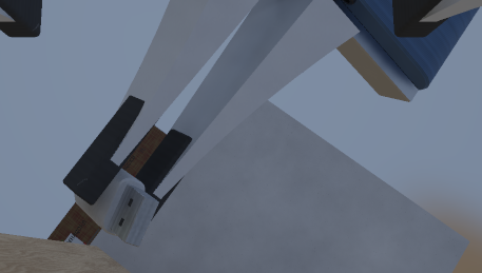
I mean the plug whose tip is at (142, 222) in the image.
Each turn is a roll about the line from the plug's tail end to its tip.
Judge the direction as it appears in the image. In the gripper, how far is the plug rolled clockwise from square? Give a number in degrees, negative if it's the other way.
-14
